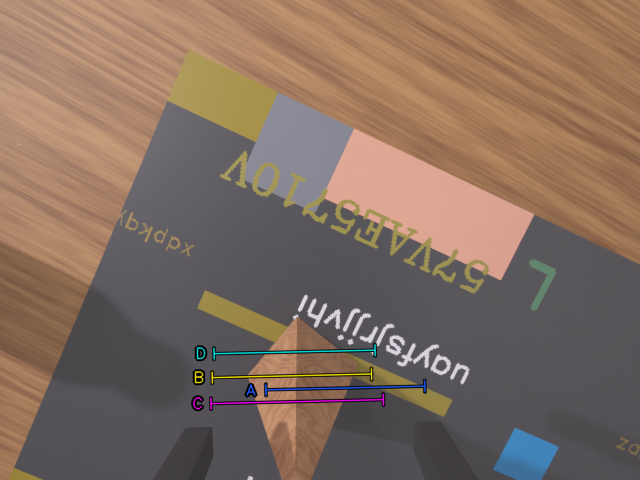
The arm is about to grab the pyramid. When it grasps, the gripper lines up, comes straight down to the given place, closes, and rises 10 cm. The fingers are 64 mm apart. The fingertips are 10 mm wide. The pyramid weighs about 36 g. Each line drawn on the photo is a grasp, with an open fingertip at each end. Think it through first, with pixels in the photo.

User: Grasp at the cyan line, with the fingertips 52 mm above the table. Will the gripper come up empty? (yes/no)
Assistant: Open fingertips: [214, 353] and [375, 350]
Way in: clear.
Between the pads: nothing. They close 9 mm to the side of it.
Answer: yes
